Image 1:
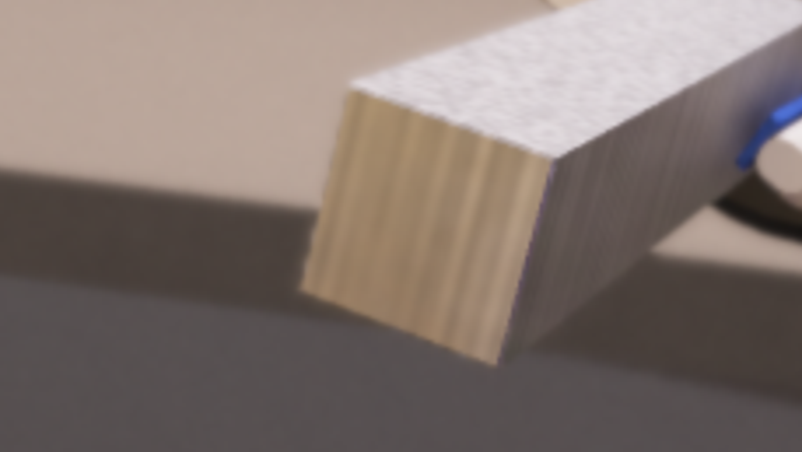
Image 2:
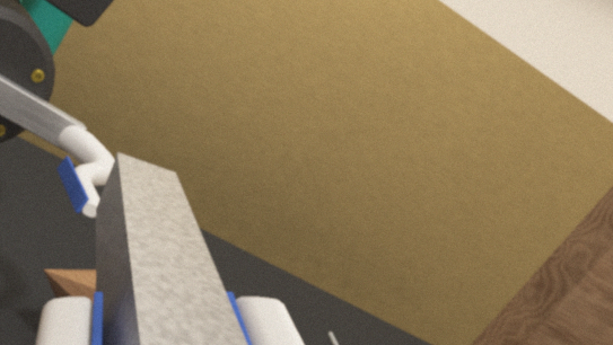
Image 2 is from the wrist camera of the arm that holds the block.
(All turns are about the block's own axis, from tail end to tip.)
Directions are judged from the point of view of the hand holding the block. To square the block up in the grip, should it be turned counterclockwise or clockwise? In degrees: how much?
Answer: counterclockwise, 20 degrees
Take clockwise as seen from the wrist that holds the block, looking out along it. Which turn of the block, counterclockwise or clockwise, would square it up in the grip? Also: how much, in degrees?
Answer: counterclockwise, 20 degrees
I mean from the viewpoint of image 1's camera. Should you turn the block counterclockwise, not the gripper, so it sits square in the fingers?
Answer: no
